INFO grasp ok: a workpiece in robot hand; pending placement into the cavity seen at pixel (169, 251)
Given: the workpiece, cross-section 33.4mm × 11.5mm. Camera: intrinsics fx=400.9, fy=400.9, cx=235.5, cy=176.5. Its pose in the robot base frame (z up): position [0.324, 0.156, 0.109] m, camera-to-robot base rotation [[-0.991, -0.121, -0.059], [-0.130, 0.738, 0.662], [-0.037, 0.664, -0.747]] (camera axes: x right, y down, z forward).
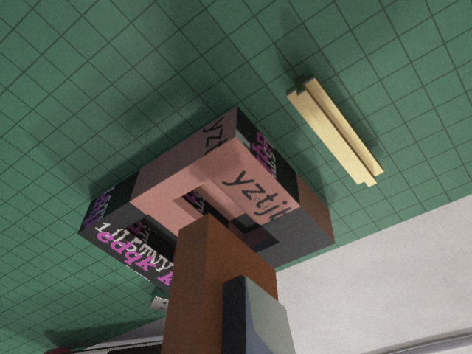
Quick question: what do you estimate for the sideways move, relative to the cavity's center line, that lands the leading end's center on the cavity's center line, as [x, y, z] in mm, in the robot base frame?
[20.5, 24.4, 0.0]
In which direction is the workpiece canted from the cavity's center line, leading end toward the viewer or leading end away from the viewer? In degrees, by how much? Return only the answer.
Away, 2°
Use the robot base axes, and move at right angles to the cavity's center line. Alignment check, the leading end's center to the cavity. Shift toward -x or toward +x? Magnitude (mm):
+x, 20.5 mm
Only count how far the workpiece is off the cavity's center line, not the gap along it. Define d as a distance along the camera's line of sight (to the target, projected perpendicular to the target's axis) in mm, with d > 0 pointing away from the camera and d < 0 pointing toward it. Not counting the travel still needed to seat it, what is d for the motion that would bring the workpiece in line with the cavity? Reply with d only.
24.8
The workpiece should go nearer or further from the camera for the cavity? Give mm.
Further, 24.8 mm.
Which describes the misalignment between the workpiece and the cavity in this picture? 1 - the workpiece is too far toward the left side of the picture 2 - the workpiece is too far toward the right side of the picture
2
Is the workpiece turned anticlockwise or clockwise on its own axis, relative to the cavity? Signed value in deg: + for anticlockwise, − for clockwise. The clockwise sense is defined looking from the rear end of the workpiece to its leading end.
0
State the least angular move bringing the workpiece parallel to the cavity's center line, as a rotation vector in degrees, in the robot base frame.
[-2, 2, 0]
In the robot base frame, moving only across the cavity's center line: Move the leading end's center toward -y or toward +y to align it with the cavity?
+y
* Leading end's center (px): (229, 250)
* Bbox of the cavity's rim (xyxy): [123, 219, 212, 279]
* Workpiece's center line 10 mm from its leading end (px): (229, 277)
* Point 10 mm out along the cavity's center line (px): (165, 273)
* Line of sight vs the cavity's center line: 53°
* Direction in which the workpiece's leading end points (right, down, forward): [0.00, -0.65, 0.76]
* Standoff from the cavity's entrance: 15.6 mm
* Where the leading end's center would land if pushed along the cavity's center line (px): (231, 213)
